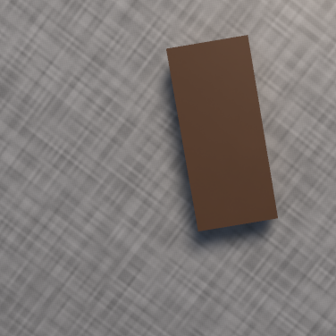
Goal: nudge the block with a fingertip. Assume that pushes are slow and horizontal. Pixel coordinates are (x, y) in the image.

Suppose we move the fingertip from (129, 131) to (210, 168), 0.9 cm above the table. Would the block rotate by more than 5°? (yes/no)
yes
